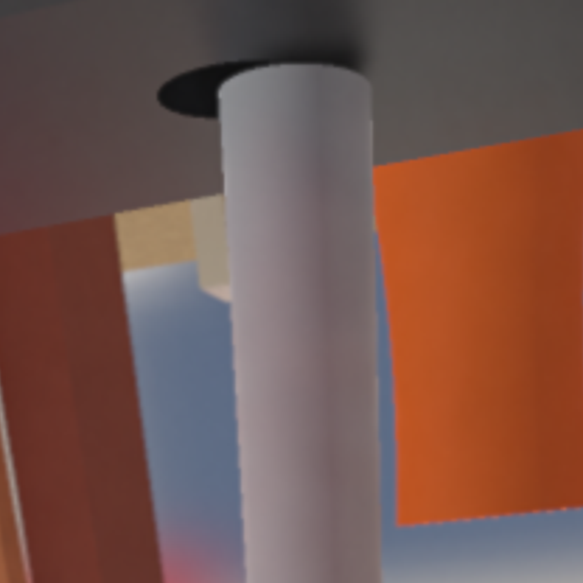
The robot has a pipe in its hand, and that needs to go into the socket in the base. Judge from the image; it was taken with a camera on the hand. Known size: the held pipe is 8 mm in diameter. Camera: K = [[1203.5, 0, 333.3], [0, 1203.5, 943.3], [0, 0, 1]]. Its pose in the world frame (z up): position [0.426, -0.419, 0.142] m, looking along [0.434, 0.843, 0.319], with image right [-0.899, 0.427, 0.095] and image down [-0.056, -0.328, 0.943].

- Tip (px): (295, 92)
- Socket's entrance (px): (235, 91)
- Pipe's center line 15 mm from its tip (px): (307, 404)
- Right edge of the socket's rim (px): (314, 83)
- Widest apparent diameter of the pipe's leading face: 152 px
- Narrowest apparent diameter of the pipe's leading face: 53 px
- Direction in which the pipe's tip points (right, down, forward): [-0.04, -0.95, -0.32]
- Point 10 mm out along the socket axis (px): (257, 303)

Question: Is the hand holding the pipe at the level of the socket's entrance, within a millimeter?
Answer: Yes
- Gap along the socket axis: 0.4 mm
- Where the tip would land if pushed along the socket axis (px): (294, 83)
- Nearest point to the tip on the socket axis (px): (236, 100)

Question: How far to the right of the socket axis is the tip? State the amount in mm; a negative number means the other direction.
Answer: 3.1

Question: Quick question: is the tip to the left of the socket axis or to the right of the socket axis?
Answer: Right

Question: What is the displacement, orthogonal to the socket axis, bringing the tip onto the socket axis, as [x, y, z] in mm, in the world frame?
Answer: [2.9, -1.2, 0.0]

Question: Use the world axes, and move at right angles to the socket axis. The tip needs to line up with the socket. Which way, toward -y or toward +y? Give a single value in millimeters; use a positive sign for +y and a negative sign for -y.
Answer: -1.2

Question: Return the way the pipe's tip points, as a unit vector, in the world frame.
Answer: [-0.05, 0.02, -1.00]

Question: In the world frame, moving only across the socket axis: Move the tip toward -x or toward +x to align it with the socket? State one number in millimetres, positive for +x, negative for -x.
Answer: 2.9

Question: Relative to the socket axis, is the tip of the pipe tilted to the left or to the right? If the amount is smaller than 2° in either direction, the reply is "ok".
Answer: Right

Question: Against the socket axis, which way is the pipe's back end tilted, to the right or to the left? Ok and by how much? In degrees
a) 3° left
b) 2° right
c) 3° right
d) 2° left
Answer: a
